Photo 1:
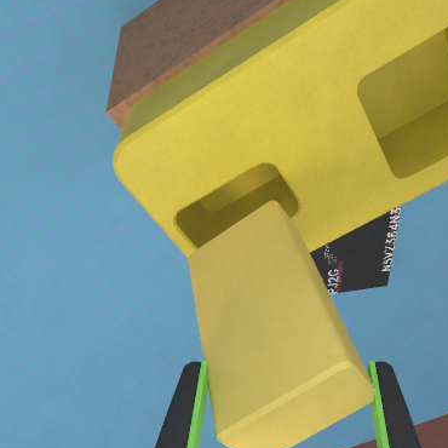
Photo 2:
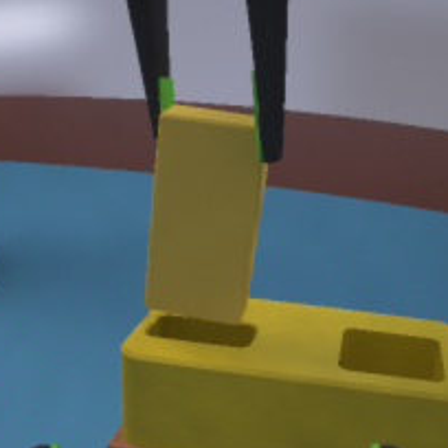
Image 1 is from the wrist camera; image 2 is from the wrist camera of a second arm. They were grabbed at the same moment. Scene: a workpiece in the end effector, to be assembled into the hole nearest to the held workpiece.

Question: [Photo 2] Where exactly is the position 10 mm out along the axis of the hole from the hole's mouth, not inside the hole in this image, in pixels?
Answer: (203, 307)
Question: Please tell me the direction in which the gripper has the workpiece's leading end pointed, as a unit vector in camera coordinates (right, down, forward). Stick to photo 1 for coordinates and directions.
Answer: [-0.24, -0.63, 0.73]
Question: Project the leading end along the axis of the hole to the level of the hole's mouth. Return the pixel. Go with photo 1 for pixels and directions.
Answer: (242, 227)
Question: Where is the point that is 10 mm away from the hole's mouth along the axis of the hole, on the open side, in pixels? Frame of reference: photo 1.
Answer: (238, 228)
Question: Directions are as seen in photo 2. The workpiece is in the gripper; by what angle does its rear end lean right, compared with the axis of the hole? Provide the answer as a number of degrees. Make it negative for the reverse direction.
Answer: 5
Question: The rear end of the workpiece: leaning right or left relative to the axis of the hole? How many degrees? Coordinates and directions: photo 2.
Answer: 5° right
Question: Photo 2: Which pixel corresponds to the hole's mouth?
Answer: (202, 329)
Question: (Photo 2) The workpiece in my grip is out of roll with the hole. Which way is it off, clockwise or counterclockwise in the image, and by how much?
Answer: Counterclockwise, by 2°.
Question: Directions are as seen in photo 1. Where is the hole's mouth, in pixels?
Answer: (237, 214)
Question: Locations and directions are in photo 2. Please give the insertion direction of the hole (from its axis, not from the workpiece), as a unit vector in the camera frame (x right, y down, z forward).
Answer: [-0.03, 0.90, 0.43]
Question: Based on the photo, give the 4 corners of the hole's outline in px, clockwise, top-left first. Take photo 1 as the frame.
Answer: (169, 217), (271, 158), (303, 211), (208, 263)
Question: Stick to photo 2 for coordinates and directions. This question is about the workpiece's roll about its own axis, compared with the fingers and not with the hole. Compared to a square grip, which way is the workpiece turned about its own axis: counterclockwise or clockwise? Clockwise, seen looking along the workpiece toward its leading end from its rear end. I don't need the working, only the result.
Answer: counterclockwise
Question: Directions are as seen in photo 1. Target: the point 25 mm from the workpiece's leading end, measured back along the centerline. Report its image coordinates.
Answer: (257, 286)
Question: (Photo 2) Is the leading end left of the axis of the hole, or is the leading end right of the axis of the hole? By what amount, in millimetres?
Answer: 3 mm left
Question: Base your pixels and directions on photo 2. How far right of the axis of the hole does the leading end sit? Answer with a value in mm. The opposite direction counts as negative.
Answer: -3
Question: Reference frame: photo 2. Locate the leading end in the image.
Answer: (196, 307)
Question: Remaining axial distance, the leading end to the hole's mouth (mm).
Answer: 12 mm
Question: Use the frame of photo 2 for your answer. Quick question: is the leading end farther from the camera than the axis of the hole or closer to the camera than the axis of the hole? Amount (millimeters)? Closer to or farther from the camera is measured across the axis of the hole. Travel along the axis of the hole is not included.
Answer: 5 mm closer
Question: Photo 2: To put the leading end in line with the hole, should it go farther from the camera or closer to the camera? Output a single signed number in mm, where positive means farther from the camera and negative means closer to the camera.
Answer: 5
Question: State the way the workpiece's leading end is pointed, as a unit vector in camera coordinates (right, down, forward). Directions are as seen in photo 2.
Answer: [-0.11, 0.85, 0.52]
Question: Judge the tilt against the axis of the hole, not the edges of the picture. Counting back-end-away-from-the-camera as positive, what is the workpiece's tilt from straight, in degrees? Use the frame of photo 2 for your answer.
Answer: -6 degrees
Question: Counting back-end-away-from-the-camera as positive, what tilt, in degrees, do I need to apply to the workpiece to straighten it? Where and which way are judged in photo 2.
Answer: 6 degrees
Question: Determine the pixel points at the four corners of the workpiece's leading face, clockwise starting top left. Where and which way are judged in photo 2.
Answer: (158, 289), (244, 306), (236, 326), (146, 308)
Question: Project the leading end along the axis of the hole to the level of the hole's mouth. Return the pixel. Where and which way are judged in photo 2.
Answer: (195, 334)
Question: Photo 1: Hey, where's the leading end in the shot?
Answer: (244, 244)
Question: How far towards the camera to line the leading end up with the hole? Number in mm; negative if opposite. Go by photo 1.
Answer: 6
